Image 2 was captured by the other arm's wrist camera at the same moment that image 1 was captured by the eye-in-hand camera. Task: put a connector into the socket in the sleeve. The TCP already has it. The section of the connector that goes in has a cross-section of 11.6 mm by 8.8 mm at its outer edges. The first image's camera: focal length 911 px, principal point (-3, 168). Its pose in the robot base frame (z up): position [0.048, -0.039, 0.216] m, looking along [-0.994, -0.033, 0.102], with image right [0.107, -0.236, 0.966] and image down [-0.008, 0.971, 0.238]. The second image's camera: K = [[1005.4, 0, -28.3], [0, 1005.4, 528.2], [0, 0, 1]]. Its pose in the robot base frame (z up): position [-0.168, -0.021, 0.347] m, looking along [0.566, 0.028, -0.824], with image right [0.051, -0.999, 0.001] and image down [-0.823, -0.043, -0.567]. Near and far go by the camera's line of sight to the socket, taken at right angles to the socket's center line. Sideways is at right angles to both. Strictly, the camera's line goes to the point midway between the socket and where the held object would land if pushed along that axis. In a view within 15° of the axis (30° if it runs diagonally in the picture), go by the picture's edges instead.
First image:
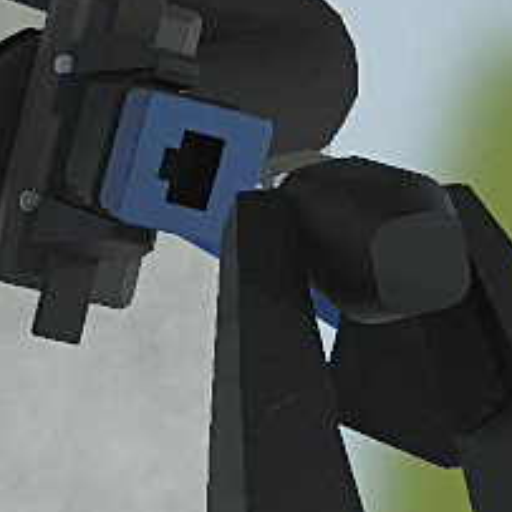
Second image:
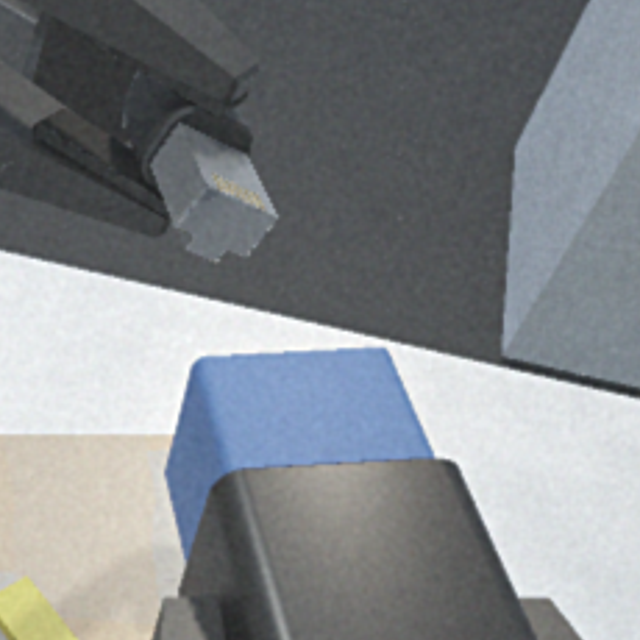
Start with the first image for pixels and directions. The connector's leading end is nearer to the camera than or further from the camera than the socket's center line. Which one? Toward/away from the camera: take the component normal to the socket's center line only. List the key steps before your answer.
The first image: leading end at (290, 199), socket at (195, 170)
The second image: leading end at (227, 223), socket at (268, 414)
Let g be the gap along the axis, d the offset away from the first image's camera, and s the offset downward in the first image
s ≈ -1.1 mm
In the first image it looks 12.3 mm out along the axis: 0.29 g + 0.96 d + 0.01 s = 12.3
In the second image it looks 24.5 mm out along the axis: 0.79 g + 0.59 d + 0.19 s = 24.5
Solving: g = 28.0 mm, d = 4.4 mm
So: Further
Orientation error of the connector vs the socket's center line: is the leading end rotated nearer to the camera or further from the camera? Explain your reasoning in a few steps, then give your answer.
Leading end at (290, 199)
30 mm back along its center line: (392, 249)
If it were straight, that would be at (412, 244)
The difference has a component of 16.1 px nearer to the camera
At about 10.13 px/mm, that's 16.1 / 10.13 = 1.6 mm
Its back end leans asin(1.6 / 30) = 3° that way, so its leading end points further from the camera
So: Further
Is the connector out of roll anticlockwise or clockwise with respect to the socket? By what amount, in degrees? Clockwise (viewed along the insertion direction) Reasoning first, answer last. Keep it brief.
Across its leading end, its midline runs from (281, 155) to (299, 242)
Matched to the socket, that would run from (303, 155) to (277, 242)
So it's rolled about 28° anticlockwise
So: Anticlockwise, 28°
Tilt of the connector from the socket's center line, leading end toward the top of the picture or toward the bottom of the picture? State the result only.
Up
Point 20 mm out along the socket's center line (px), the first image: (236, 187)
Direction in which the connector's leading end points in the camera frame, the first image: [0.00, -0.12, 0.99]
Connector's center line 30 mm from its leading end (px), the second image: (173, 101)
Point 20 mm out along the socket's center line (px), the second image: (229, 294)
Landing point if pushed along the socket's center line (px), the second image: (284, 388)
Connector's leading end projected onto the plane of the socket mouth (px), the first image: (222, 173)
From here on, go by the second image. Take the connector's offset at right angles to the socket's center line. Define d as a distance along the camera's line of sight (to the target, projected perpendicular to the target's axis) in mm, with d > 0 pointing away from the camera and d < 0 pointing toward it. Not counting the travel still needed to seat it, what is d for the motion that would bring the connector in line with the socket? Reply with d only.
3.6
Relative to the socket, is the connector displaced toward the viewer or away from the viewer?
Toward the viewer
